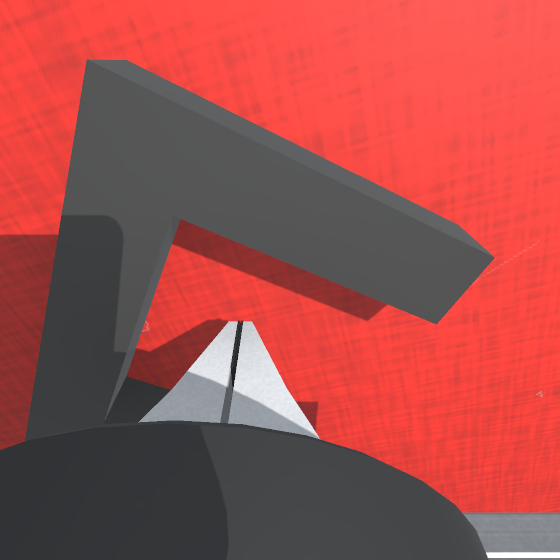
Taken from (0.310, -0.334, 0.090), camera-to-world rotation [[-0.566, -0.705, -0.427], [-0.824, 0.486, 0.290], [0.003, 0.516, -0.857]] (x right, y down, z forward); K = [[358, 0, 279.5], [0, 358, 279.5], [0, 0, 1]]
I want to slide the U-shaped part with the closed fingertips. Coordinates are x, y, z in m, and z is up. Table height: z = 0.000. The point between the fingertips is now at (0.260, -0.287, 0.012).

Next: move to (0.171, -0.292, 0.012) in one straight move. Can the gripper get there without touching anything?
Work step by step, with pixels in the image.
Path of the gripper's tip: (242, 343) to (392, 482)
Height above the table: 0.012 m to 0.012 m
Nothing is in the way.
Answer: Yes

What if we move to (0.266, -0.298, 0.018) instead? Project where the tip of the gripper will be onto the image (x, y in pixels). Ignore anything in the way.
(260, 324)

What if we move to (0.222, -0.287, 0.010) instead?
(312, 410)

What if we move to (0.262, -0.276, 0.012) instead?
(204, 354)

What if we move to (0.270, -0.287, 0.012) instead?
(218, 319)
